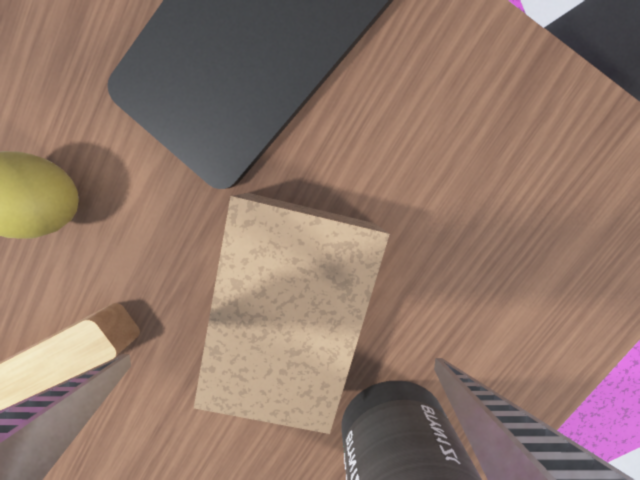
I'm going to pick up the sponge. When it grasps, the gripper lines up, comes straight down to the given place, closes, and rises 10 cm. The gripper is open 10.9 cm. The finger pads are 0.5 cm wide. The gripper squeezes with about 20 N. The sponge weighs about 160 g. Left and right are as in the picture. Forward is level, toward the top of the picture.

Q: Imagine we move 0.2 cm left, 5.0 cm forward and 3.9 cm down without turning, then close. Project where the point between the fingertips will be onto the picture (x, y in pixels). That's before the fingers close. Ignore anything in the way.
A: (286, 210)

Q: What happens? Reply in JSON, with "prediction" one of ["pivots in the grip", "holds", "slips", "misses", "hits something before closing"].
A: {"prediction": "slips"}
